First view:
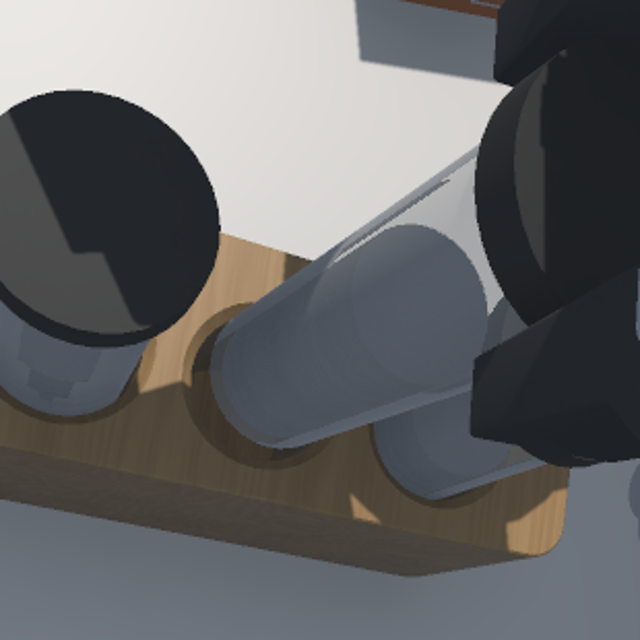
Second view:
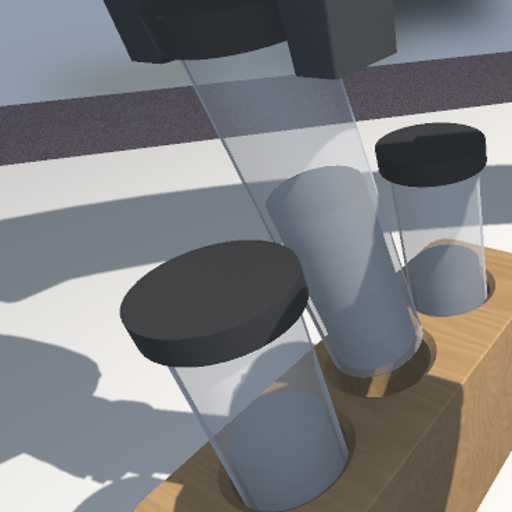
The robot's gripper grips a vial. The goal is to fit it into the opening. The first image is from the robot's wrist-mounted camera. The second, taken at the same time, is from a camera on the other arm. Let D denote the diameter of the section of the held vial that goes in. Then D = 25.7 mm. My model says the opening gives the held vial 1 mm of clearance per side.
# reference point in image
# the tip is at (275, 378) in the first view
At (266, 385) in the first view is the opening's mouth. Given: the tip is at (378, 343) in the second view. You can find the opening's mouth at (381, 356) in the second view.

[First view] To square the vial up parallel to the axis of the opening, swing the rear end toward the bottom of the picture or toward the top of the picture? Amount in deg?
2.8° up

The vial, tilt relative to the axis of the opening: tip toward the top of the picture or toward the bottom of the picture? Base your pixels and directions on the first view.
up

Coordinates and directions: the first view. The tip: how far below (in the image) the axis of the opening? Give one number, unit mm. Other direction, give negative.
0

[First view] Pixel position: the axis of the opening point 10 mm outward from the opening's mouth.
(282, 371)

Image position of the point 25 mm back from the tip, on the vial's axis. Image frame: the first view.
(338, 347)

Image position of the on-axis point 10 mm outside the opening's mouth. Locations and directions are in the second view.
(375, 329)

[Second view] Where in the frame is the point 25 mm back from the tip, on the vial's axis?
(350, 276)

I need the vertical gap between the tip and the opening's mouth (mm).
5

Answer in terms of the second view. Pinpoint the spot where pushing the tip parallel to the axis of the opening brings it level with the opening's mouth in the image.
(381, 356)

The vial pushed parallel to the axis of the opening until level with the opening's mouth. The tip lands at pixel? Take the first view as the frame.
(267, 385)
